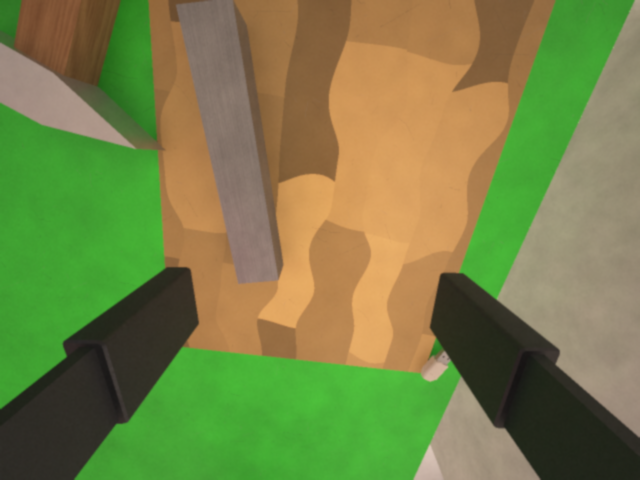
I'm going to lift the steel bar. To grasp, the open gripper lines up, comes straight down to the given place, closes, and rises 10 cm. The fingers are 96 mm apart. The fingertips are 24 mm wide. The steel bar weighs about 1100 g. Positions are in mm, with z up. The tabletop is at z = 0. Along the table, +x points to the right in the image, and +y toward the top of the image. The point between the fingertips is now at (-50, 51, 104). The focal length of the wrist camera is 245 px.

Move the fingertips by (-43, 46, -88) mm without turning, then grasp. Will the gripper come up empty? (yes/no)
no

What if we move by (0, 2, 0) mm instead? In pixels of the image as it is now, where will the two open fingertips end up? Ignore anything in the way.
(194, 292) and (434, 297)

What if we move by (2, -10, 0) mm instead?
(205, 318) and (436, 322)

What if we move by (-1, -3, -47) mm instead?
(233, 258) and (396, 261)

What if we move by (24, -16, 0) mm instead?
(259, 330) and (485, 334)
